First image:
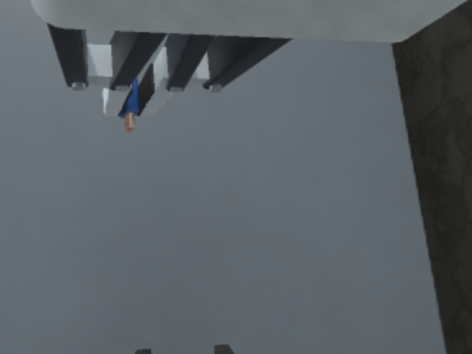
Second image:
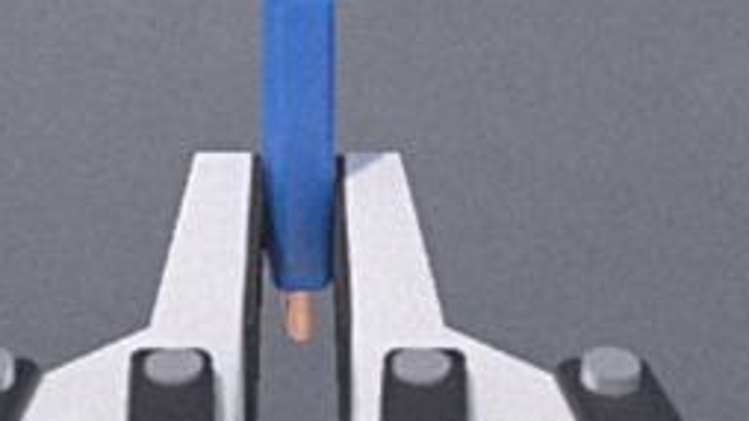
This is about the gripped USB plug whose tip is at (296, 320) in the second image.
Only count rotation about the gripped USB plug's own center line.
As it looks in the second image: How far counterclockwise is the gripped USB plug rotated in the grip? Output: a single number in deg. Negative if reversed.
8

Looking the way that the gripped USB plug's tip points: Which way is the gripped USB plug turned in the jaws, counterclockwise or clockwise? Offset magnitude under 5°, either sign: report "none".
counterclockwise

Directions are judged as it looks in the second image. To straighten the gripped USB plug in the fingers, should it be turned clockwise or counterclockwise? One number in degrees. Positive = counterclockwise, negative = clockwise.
-8

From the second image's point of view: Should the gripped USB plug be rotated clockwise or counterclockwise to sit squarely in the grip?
clockwise
